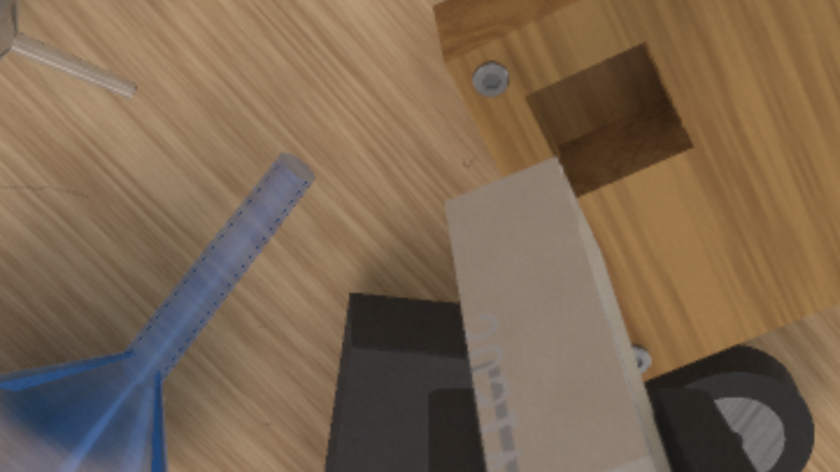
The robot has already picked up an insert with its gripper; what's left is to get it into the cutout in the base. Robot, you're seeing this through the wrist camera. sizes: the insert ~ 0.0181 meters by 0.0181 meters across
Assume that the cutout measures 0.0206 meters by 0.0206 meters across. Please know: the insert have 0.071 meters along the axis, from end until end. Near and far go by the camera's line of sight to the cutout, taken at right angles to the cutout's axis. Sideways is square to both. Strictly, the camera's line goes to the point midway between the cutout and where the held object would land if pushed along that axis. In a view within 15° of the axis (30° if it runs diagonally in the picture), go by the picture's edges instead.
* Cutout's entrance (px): (609, 122)
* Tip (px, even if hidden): (521, 222)
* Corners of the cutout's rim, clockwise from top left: (524, 96), (645, 41), (694, 147), (575, 198)
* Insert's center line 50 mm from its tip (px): (572, 429)
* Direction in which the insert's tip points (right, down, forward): [0.03, -0.46, 0.89]
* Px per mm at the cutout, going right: 6.4
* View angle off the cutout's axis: 27°
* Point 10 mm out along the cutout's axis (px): (621, 149)

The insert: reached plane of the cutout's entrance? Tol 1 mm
No
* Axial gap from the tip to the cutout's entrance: 16.7 mm
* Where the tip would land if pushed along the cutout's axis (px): (509, 173)
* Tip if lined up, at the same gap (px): (629, 168)

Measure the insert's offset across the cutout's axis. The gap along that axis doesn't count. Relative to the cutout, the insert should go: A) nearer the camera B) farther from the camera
A

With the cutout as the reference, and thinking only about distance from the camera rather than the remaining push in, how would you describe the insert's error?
Further from the camera than the target

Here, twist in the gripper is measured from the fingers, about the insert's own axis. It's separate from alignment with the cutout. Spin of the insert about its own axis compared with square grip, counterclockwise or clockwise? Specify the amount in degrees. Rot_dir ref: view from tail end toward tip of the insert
Counterclockwise, 26°

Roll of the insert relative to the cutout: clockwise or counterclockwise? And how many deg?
Clockwise, 1°

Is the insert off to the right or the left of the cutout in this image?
The left

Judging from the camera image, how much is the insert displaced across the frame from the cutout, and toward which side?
17.8 mm toward the left

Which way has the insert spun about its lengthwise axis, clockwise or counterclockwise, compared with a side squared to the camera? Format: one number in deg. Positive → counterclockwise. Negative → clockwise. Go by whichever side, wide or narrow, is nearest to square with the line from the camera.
+10

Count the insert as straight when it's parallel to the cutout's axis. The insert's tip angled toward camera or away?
toward

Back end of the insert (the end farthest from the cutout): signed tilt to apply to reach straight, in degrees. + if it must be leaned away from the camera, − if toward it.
-2°
